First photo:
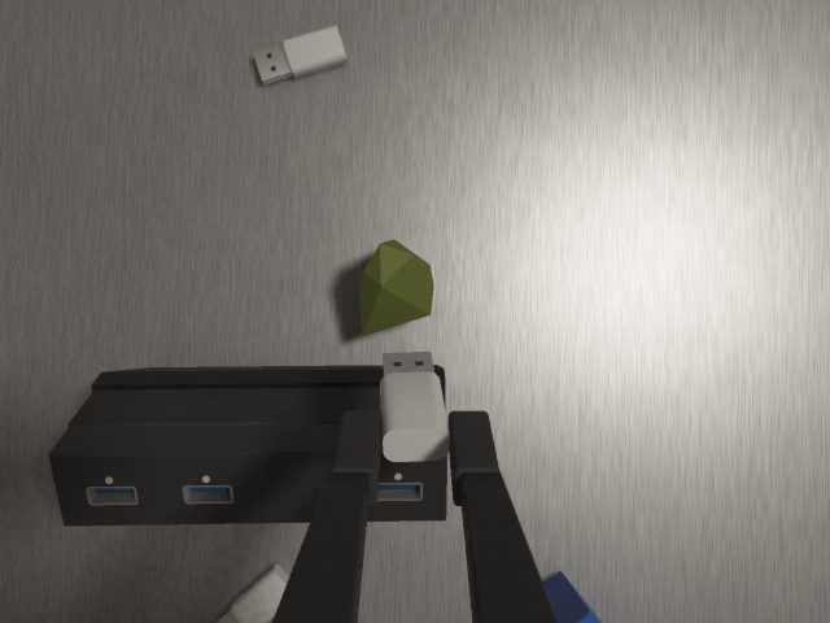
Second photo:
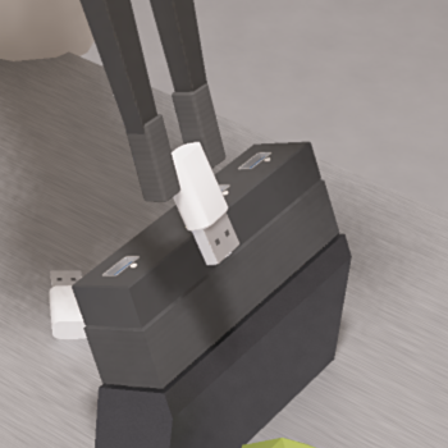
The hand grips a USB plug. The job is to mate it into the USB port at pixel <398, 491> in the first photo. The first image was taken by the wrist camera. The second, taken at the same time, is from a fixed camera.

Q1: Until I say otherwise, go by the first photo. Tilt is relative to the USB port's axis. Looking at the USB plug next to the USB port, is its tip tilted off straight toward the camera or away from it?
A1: Its tip is tilted off toward the camera.

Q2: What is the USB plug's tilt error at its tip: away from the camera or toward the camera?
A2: The tip is off by 5° toward the camera.

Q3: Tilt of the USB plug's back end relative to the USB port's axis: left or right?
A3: right

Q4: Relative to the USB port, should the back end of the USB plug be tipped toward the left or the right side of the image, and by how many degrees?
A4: Toward the left side, 3 degrees

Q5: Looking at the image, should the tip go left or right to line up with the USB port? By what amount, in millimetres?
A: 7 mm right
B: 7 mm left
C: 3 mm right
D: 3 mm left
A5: D

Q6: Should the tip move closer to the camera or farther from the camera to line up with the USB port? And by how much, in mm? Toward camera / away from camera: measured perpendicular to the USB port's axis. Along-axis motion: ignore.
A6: farther, 44 mm

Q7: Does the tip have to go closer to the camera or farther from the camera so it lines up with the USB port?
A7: farther
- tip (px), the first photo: [406, 359]
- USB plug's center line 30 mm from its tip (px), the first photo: [415, 433]
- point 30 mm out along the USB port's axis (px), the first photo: [398, 567]
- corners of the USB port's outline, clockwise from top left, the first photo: [375, 484], [420, 484], [420, 498], [376, 499]
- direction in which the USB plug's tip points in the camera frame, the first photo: [-0.07, -0.47, 0.88]
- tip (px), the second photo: [223, 254]
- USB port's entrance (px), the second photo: [121, 266]
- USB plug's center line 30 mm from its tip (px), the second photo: [184, 165]
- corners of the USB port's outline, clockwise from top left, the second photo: [103, 274], [126, 257], [138, 257], [115, 275]
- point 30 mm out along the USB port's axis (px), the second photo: [92, 180]
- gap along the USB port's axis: 6 mm
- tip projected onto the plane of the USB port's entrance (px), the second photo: [229, 272]
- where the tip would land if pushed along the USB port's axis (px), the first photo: [406, 349]
